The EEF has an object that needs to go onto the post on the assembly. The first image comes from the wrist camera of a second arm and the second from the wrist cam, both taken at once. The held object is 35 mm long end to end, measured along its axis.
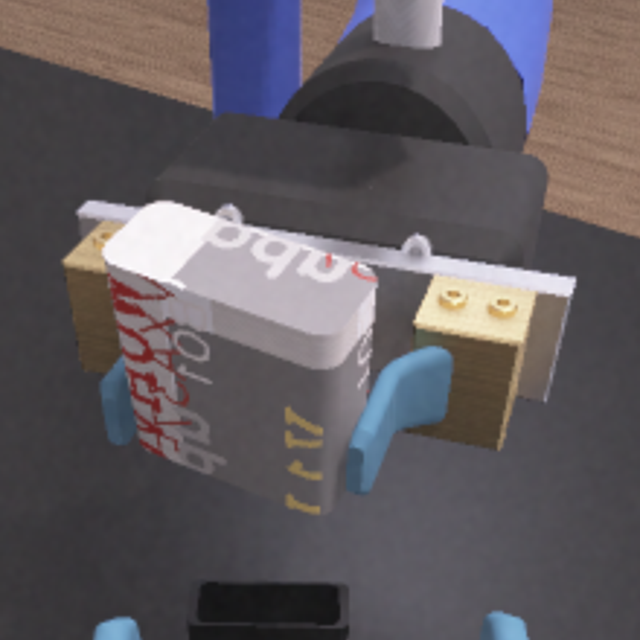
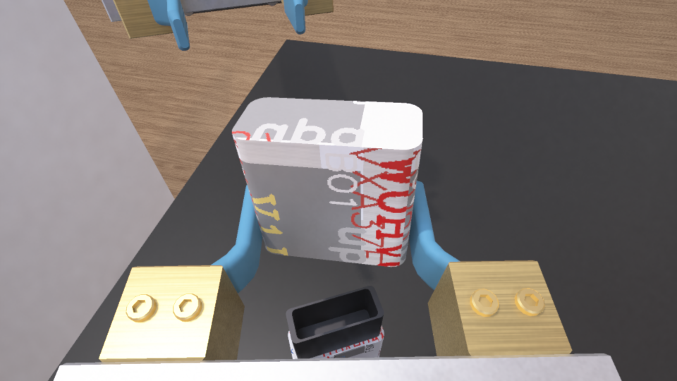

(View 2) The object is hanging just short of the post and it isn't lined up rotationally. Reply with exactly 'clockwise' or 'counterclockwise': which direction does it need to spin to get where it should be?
counterclockwise

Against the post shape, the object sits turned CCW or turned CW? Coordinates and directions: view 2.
CW

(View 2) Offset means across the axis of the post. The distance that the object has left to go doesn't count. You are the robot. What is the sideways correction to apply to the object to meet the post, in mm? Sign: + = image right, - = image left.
-1.5 mm

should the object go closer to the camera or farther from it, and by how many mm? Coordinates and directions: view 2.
closer to the camera, 3.3 mm

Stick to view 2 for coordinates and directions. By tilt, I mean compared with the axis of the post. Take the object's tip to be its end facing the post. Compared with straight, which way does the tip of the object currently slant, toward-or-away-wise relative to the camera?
Toward the camera

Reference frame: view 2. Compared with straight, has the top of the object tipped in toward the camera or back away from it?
It has tipped 6 degrees back away from the camera.

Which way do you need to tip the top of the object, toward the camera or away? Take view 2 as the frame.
toward

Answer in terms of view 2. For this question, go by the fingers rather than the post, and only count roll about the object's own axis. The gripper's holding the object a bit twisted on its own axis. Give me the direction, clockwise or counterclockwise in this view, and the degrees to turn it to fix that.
Counterclockwise, 10°
